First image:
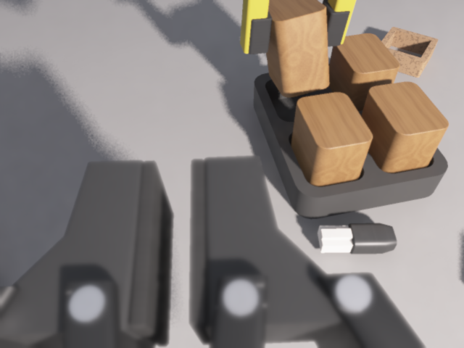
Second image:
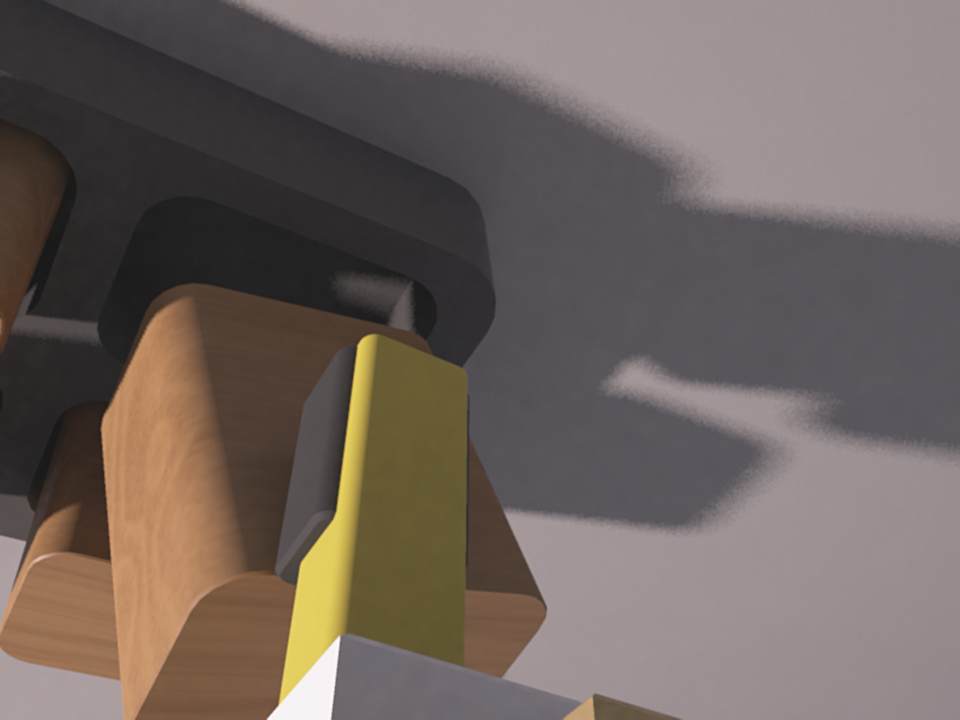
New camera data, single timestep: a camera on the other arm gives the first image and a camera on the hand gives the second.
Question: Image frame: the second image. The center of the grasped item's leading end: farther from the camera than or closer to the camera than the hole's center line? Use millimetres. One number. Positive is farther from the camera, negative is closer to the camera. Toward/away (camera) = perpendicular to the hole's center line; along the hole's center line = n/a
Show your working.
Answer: The second image: leading end at (272,391), hole at (269,324)
The first image: leading end at (297,78), hole at (296,97)
Let g be the gap along the axis, d the offset away from the second image's camera, and s the offset to the right in the second image
s ≈ 1.3 mm
In the second image it looks 8.9 mm out along the axis: 0.65 g + 0.76 d - 0.01 s = 8.9
In the first image it looks -0.5 mm across the axis (right is positive): 0.76 d - 0.65 s = -0.5
Solving: g = 13.2 mm, d = 0.5 mm
Answer: 0.5
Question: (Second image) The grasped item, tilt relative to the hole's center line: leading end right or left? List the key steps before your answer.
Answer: Leading end at (272,391)
10 mm back along its center line: (285,442)
If it were straight, that would be at (266,446)
The difference has a component of 18.4 px right
At about 8.0 px/mm, that's 18.4 / 8.0 = 2.3 mm
Its rear end leans asin(2.3 / 10) = 13° that way, so its leading end points left
Answer: left
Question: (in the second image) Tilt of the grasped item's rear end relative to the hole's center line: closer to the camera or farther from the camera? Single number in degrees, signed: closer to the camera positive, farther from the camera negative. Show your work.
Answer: Leading end at (272,391)
10 mm back along its center line: (285,442)
If it were straight, that would be at (266,446)
The difference has a component of 3.7 px closer to the camera
At about 5.35 px/mm, that's 3.7 / 5.35 = 0.7 mm
Its rear end leans asin(0.7 / 10) = 4° that way, so its leading end points farther from the camera
Answer: 4
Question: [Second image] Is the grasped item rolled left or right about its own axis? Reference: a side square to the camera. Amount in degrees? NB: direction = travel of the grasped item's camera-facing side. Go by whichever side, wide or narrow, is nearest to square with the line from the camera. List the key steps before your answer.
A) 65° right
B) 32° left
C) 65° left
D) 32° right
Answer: Across its leading end, its midline runs from (123,365) to (399,414)
Square to the camera, that would run from (123,430) to (413,355)
So it's rolled about 32° right
Answer: D
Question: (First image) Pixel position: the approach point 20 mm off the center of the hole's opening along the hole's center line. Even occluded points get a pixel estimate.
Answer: (299,70)
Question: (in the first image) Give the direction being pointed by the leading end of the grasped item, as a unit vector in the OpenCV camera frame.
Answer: [0.19, 0.76, 0.63]
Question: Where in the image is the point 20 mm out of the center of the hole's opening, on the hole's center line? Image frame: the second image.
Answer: (258,425)
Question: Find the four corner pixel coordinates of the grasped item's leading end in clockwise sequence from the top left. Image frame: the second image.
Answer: (160,272), (444,338), (358,484), (90,448)
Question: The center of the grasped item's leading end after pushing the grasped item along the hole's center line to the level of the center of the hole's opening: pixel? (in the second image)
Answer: (278,328)
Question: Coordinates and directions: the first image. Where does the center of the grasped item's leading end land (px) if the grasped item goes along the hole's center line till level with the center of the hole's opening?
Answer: (295,95)
